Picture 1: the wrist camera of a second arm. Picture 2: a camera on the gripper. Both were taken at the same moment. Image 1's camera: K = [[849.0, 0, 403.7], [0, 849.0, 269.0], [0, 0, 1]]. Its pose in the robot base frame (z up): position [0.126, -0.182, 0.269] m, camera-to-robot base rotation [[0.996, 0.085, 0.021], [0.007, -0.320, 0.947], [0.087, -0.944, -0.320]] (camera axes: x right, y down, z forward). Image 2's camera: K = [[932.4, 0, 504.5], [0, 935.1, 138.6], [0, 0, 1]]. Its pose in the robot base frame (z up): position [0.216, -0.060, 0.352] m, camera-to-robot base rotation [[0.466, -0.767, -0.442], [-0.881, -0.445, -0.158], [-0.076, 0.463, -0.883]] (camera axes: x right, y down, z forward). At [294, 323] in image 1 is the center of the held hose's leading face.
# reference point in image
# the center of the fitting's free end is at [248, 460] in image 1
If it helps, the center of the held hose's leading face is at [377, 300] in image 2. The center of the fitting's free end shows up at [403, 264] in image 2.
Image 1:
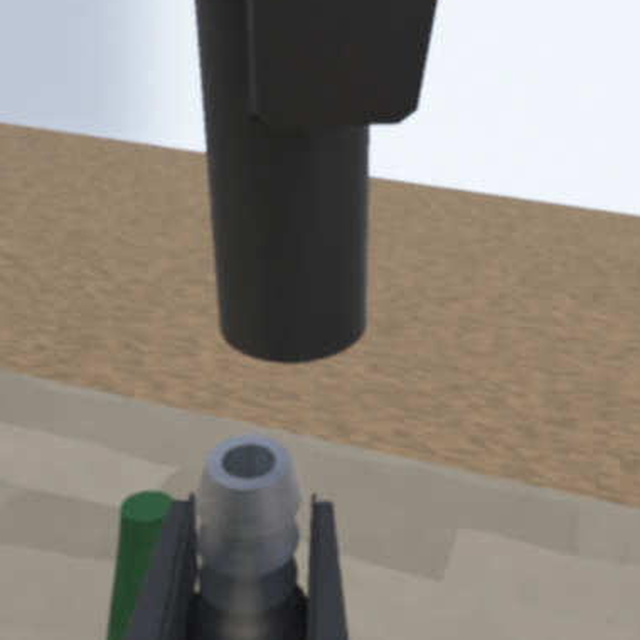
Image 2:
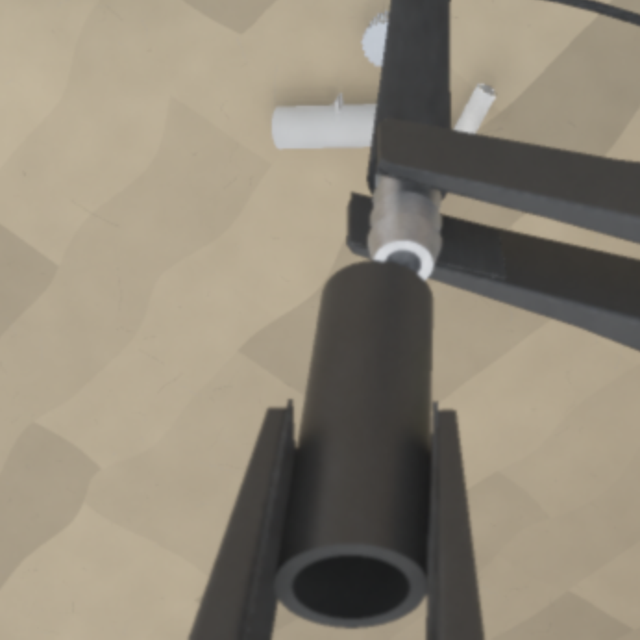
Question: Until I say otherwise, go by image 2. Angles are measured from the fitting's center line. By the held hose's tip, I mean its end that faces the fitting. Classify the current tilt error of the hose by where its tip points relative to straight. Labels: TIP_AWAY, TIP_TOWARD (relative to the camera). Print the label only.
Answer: TIP_TOWARD
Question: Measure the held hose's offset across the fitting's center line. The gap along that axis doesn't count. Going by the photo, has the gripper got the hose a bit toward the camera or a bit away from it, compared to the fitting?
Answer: A bit toward the camera, 6.6 mm.
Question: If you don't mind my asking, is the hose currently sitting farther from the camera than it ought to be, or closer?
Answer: closer
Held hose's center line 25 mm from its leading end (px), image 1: [288, 142]
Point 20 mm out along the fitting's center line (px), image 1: [249, 334]
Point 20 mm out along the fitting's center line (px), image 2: [398, 337]
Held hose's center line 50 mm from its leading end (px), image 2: [352, 579]
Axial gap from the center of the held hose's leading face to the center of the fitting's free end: 18.5 mm
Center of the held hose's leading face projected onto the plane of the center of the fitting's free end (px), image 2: [384, 235]
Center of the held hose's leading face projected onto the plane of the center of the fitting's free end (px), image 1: [290, 435]
